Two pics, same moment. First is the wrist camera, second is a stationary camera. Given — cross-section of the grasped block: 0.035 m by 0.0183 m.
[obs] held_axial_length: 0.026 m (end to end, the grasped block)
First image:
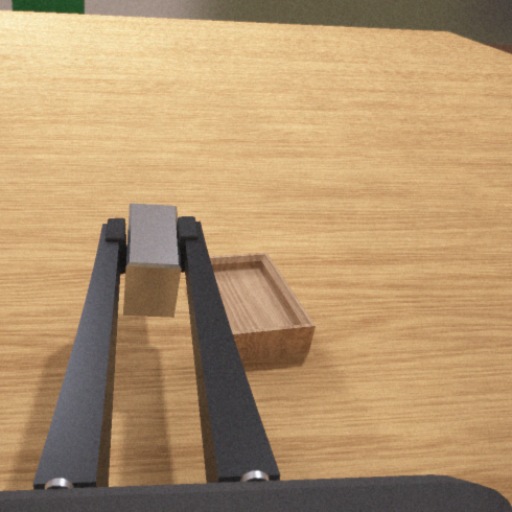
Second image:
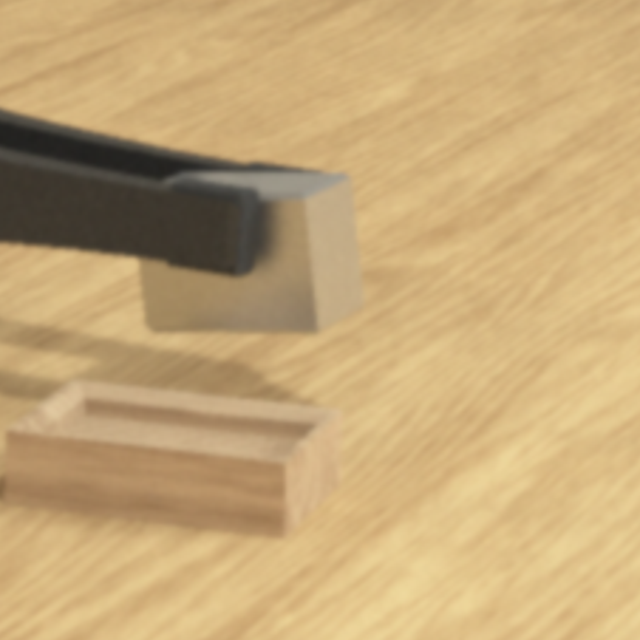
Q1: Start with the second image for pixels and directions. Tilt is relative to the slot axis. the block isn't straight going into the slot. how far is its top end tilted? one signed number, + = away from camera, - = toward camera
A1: +2°

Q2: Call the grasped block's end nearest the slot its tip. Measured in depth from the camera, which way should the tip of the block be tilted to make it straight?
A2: Away from the camera

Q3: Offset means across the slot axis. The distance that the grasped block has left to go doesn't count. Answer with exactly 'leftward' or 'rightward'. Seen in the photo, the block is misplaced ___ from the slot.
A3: rightward

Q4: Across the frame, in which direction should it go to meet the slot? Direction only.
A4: left

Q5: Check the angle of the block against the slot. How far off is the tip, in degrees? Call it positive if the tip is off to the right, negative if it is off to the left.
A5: +7°

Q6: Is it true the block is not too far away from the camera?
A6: No

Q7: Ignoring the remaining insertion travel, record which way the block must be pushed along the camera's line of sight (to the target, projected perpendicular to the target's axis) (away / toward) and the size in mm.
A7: Toward, 40.8 mm

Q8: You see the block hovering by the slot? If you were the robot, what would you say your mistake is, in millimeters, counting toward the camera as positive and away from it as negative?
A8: -40.8 mm
